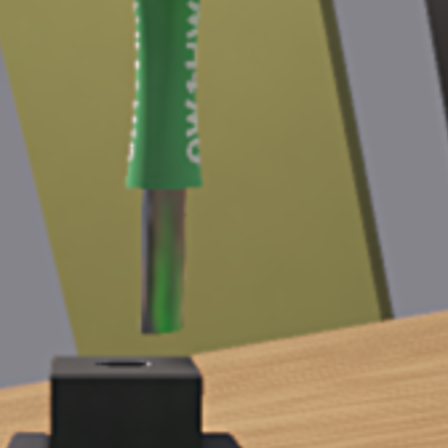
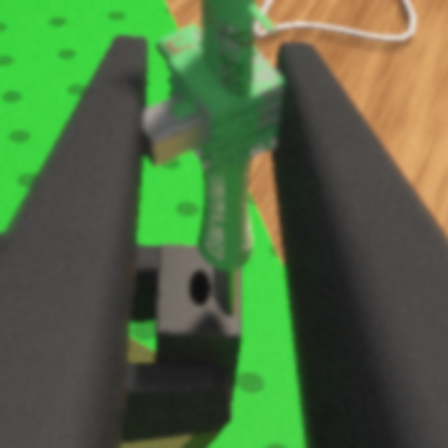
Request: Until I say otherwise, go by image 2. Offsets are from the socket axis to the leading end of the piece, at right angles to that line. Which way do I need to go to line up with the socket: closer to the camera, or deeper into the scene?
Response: Deeper into the scene.
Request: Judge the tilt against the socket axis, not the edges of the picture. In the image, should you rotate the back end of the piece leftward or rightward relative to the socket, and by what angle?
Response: Rightward, 3°
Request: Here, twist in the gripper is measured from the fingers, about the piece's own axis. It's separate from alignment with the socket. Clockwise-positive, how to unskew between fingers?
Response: +31°
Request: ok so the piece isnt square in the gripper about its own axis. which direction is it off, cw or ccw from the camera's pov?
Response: ccw
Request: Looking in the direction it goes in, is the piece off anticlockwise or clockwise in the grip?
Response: anticlockwise
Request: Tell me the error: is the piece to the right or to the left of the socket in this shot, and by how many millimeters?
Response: To the right, 4 millimeters
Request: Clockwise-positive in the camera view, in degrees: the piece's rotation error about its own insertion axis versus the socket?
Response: -31°
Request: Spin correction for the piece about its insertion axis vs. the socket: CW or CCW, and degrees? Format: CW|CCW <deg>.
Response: CW 31
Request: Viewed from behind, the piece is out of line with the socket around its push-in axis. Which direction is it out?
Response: Counterclockwise
